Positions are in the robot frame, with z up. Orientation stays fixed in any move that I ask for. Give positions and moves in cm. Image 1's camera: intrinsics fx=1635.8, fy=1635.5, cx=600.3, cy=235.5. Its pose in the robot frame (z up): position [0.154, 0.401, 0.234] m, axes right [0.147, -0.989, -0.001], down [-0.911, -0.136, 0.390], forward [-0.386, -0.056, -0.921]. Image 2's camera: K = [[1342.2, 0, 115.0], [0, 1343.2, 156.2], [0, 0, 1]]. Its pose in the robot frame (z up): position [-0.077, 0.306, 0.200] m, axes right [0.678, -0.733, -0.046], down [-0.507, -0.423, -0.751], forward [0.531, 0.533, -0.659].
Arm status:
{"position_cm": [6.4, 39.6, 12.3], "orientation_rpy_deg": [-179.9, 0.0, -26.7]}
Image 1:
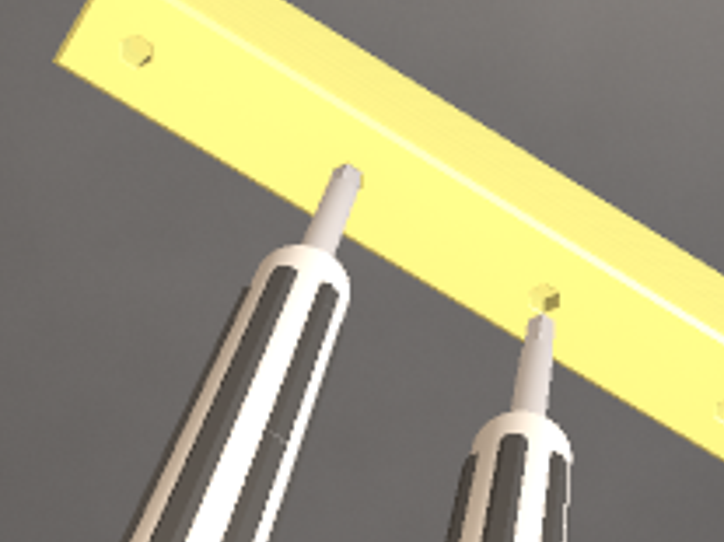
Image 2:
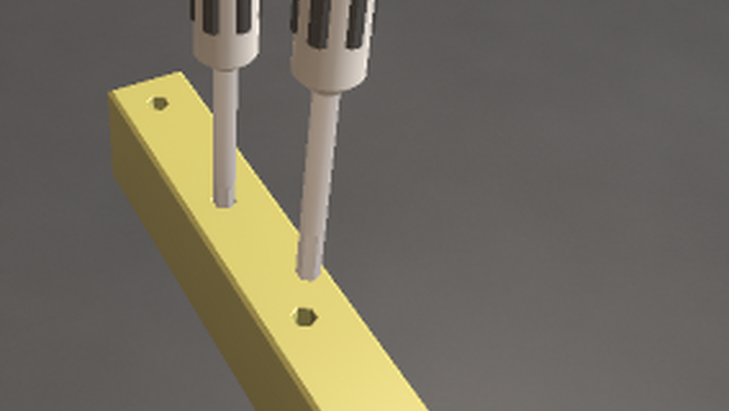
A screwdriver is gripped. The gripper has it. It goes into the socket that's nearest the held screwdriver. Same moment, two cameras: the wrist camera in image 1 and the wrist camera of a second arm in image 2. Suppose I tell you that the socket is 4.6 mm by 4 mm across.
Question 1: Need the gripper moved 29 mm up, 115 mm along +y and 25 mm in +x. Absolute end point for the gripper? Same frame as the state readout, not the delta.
[8.9, 51.1, 15.2]
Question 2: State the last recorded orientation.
[-179.9, 0.0, -26.7]
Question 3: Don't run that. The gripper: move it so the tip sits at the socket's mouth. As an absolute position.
[6.3, 39.6, 11.3]
